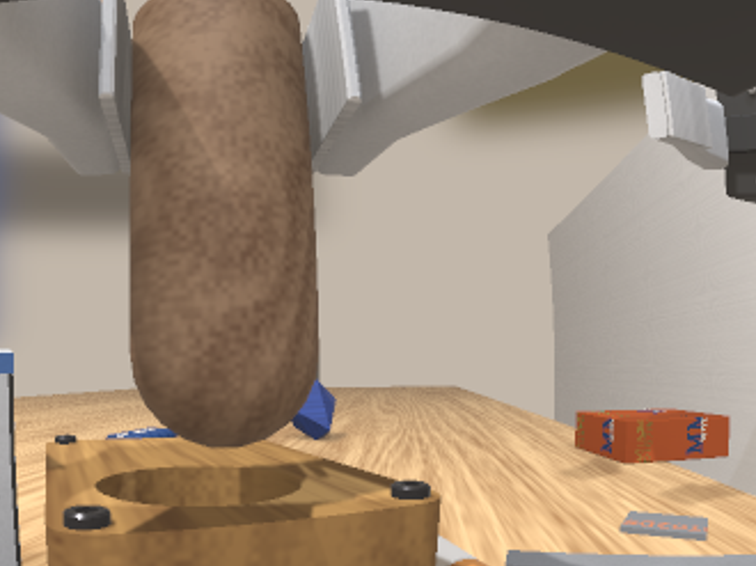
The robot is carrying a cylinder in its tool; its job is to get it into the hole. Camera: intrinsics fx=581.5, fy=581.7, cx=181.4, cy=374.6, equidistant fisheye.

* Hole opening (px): (198, 482)
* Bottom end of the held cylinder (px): (225, 445)
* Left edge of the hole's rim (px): (97, 482)
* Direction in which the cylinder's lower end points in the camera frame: [0.01, 1.00, 0.01]
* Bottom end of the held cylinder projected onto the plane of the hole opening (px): (225, 490)
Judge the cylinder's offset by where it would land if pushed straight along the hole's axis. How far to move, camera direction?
6.5 mm away from the camera.
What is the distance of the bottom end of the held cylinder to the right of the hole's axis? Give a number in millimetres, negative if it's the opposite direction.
4.6
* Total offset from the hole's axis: 8.0 mm
